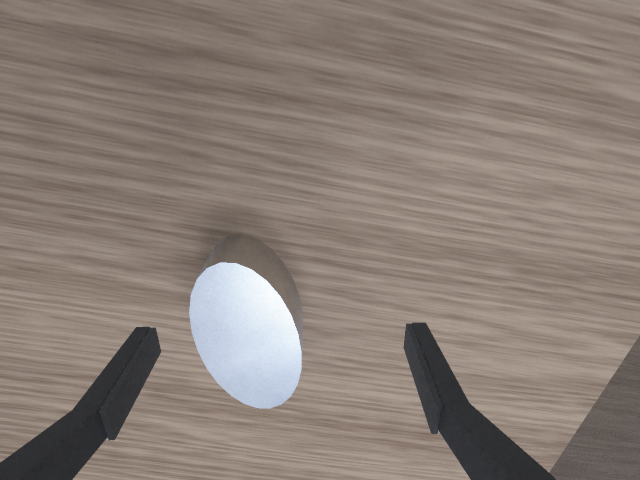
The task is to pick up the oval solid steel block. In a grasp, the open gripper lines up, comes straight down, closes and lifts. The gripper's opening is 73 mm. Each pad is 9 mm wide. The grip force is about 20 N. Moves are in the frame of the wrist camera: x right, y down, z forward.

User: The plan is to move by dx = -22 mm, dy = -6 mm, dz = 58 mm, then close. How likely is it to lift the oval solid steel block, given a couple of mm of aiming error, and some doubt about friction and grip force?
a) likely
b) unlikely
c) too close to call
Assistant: a

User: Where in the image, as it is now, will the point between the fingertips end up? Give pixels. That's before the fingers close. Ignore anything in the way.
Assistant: [246, 291]

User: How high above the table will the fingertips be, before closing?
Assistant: 13 mm

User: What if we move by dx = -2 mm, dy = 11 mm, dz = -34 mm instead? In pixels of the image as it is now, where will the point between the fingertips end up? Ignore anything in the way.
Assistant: [258, 429]

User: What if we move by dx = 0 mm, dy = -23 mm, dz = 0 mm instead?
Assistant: [282, 260]

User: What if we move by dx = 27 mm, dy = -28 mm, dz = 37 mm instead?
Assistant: [358, 243]

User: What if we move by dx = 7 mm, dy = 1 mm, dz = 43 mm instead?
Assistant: [308, 313]
